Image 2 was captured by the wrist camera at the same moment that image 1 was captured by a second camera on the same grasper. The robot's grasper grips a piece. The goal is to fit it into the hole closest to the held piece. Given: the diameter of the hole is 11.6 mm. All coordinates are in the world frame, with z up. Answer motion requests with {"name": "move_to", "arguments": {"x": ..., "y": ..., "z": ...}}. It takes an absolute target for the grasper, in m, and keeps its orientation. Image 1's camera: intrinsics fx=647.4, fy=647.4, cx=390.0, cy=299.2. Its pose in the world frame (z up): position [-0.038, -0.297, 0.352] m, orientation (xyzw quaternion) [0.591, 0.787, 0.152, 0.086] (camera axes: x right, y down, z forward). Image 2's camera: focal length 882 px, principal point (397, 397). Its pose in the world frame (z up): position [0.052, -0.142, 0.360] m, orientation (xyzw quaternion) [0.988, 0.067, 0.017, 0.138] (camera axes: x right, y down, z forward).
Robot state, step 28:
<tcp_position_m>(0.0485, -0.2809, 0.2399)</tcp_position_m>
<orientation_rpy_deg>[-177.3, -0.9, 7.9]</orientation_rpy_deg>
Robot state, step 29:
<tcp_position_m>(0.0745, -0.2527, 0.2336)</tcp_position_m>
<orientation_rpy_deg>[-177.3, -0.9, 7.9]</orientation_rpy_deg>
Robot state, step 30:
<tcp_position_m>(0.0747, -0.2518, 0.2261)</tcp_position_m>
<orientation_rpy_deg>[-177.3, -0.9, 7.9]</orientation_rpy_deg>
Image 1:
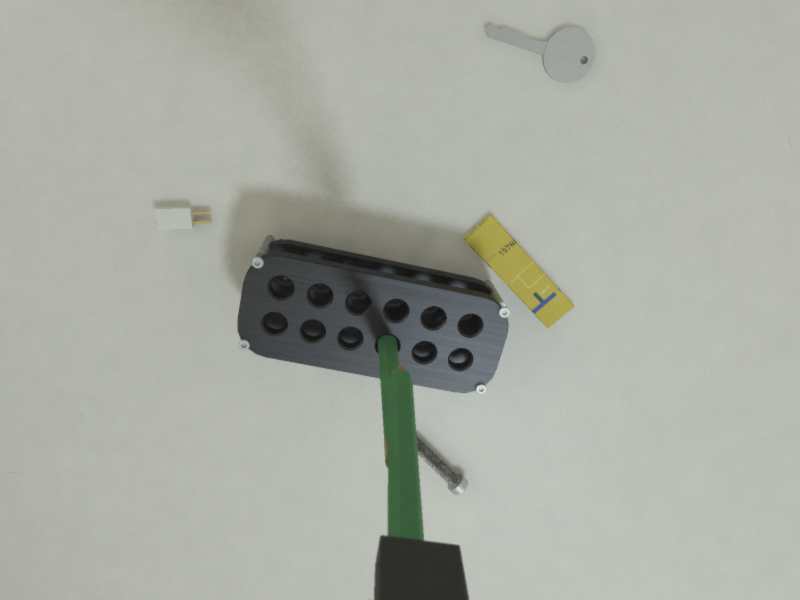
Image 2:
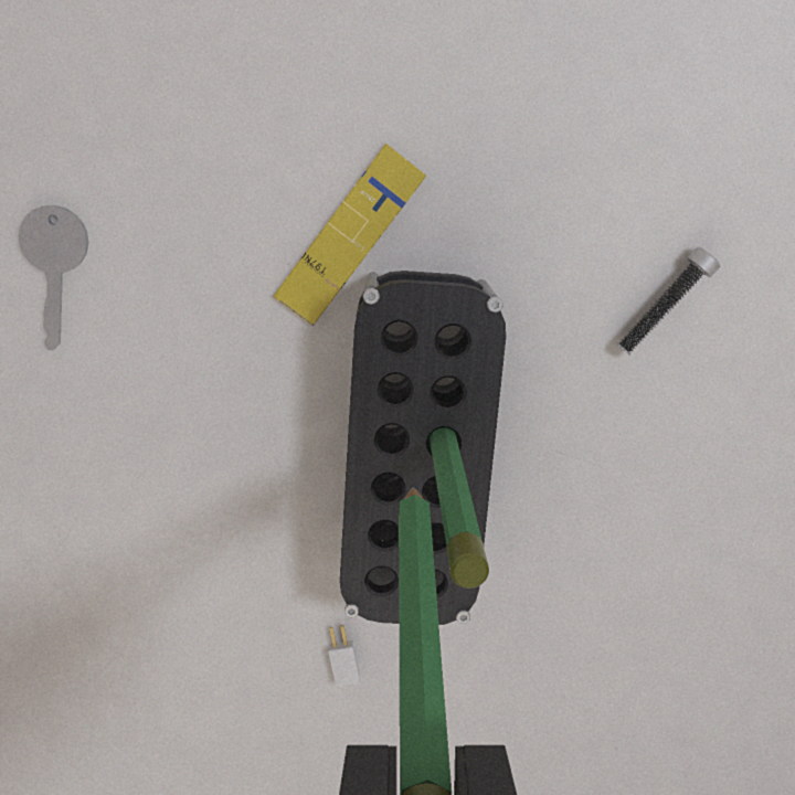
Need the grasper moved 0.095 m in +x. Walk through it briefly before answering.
Now at (0.0747, -0.2518, 0.2261)
Move by (0.0950, 0.0000, 0.0000)
x: 0.0747 + 0.0950 = 0.1697
y: -0.2518 + 0.0000 = -0.2518
z: 0.2261 + 0.0000 = 0.2261
Final answer: {"name": "move_to", "arguments": {"x": 0.1697, "y": -0.2518, "z": 0.2261}}

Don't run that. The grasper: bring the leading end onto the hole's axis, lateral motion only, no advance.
{"name": "move_to", "arguments": {"x": 0.0683, "y": -0.2528, "z": 0.2261}}

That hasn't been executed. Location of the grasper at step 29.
(0.0745, -0.2527, 0.2336)
